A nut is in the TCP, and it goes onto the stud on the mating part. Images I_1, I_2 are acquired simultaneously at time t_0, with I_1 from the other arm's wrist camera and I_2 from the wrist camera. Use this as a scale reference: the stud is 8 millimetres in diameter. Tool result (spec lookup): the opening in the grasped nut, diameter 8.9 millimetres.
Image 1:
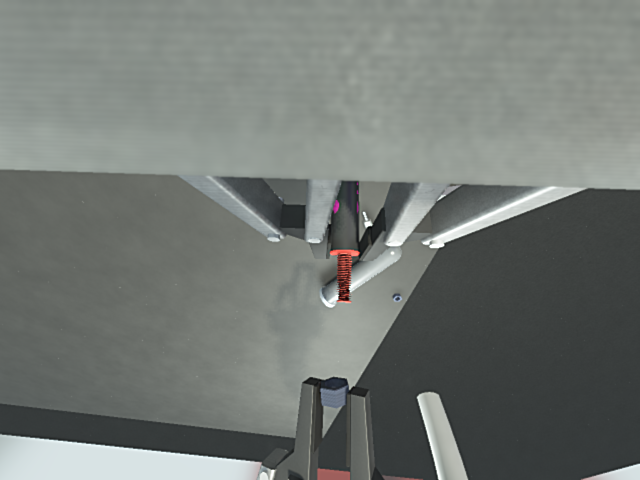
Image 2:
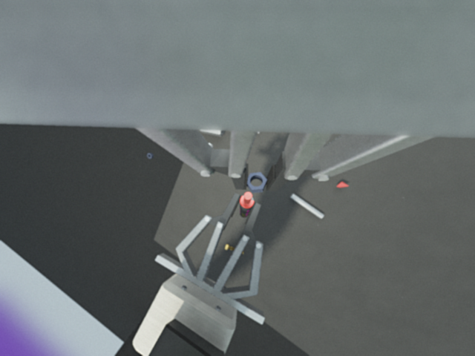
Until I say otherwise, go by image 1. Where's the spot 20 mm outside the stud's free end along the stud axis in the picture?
(343, 345)
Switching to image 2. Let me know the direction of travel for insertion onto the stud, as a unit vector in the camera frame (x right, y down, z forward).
[0.01, 0.34, 0.94]
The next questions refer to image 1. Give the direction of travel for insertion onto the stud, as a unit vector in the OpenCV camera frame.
[0.04, -0.97, 0.26]
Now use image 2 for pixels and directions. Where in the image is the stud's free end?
(248, 195)
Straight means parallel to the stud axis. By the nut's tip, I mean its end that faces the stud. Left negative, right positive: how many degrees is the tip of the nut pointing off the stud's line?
6°
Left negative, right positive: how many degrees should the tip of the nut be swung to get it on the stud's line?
-6°
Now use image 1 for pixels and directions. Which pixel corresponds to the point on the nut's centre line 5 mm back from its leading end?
(335, 395)
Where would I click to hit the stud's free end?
(343, 302)
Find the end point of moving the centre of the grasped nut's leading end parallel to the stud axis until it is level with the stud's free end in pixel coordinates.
(335, 301)
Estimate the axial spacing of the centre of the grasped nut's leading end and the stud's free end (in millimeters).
36 mm
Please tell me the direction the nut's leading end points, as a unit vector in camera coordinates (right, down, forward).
[-0.09, -0.97, 0.21]
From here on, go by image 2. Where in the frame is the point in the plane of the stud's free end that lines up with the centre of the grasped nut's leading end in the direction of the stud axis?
(252, 195)
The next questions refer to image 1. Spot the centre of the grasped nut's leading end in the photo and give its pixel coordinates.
(334, 382)
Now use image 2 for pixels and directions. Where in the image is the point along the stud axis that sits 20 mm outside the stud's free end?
(249, 190)
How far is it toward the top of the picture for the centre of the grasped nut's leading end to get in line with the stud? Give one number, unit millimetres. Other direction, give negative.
0
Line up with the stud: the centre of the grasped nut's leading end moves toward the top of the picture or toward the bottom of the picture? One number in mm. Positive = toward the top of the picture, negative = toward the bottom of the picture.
0
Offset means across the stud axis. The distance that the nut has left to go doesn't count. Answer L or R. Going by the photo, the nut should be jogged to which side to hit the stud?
L
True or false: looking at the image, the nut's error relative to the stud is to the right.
True
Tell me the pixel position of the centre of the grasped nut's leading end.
(256, 184)
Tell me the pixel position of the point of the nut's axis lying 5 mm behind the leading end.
(256, 181)
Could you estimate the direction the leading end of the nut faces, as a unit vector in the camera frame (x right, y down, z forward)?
[0.11, 0.43, 0.90]
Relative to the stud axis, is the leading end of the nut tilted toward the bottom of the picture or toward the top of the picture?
down
